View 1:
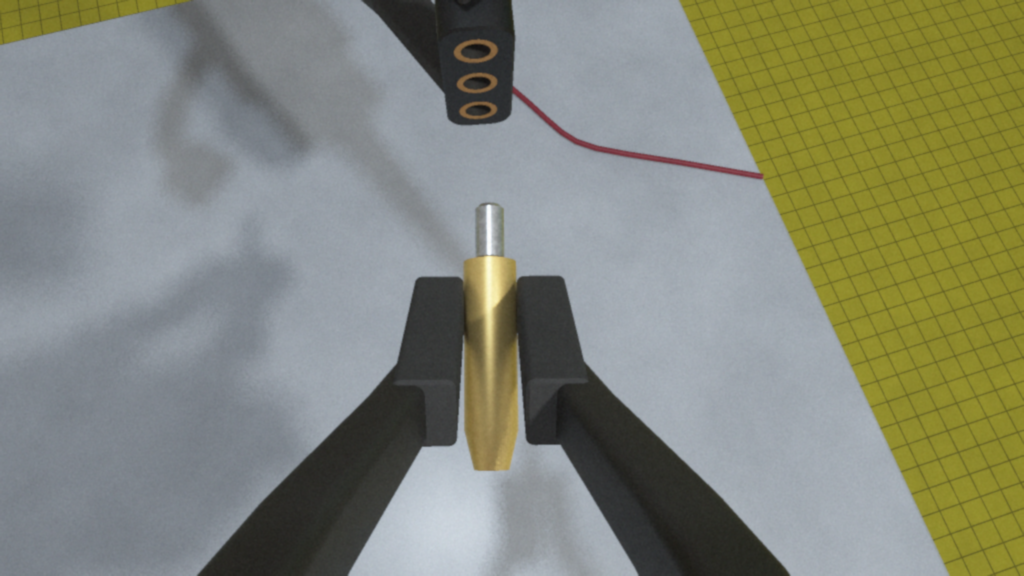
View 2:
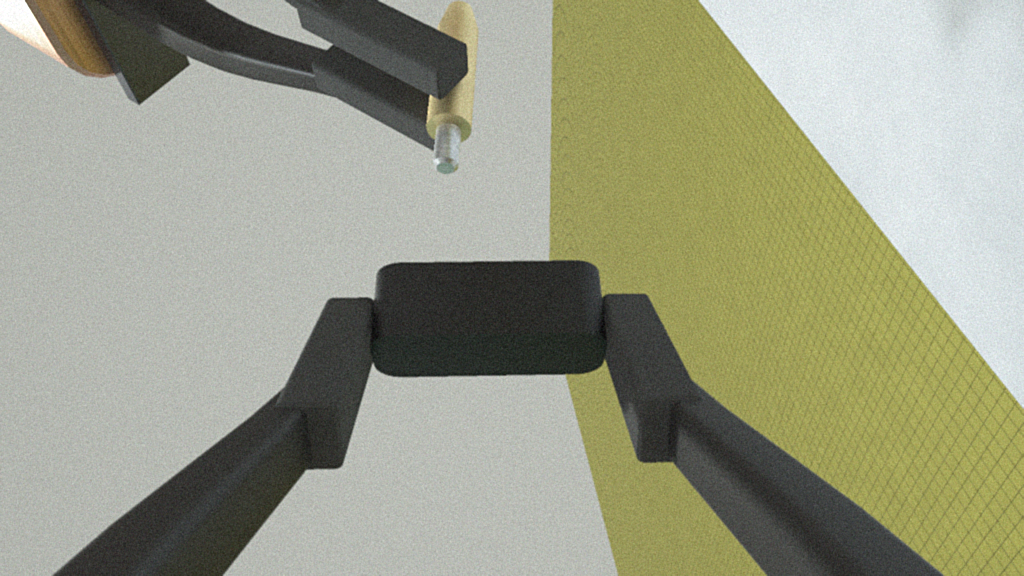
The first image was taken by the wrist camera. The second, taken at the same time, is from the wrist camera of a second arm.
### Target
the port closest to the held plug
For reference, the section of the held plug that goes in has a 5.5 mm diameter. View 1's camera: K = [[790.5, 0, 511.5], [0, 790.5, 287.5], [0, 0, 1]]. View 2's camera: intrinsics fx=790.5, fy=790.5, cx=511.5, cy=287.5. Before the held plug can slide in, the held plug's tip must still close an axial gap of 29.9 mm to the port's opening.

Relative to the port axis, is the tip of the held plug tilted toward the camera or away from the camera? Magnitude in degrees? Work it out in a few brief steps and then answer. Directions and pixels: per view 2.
Tip at (445, 168)
30 mm back along its center line: (454, 67)
If it were straight, that would be at (448, 74)
The difference has a component of 8.2 px toward the camera
At about 3.45 px/mm, that's 8.2 / 3.45 = 2.4 mm
Its tail end leans asin(2.4 / 30) = 5° that way, so its tip points away from the camera
Answer: Away, 5°

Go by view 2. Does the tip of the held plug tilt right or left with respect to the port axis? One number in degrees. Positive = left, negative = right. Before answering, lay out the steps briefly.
Tip at (445, 168)
30 mm back along its center line: (454, 67)
If it were straight, that would be at (448, 74)
The difference has a component of 6.3 px right
At about 4.32 px/mm, that's 6.3 / 4.32 = 1.5 mm
Its tail end leans asin(1.5 / 30) = 3° that way, so its tip points left
Answer: 3
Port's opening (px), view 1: (475, 51)
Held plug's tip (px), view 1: (489, 205)
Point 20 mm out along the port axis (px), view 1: (484, 147)
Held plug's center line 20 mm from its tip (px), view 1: (490, 309)
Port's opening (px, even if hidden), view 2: (420, 283)
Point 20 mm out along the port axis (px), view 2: (424, 203)
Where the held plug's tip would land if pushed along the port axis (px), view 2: (442, 283)
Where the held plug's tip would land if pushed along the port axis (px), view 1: (476, 62)
